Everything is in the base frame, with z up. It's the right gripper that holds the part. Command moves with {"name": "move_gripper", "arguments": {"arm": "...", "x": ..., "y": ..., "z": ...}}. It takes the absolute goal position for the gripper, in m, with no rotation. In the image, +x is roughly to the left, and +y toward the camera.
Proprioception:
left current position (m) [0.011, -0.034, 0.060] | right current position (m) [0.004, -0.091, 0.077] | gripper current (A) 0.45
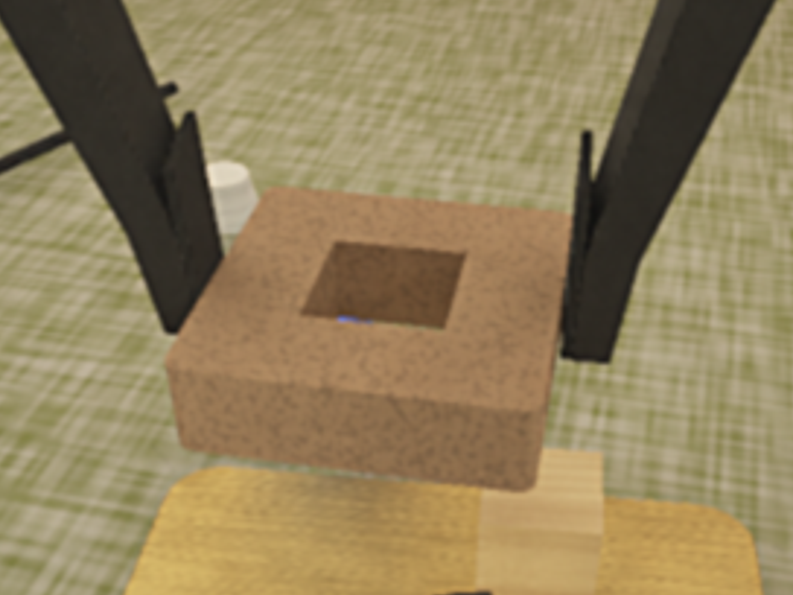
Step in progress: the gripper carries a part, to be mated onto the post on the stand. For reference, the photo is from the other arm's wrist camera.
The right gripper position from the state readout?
[0.004, -0.091, 0.077]

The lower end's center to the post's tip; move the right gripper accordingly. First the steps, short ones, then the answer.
Now at [0.004, -0.091, 0.077]
Move by [-0.029, 0.002, -0.029]
x: 0.004 - 0.029 = -0.025
y: -0.091 + 0.002 = -0.089
z: 0.077 - 0.029 = 0.048
So: {"name": "move_gripper", "arguments": {"arm": "right", "x": -0.025, "y": -0.089, "z": 0.048}}
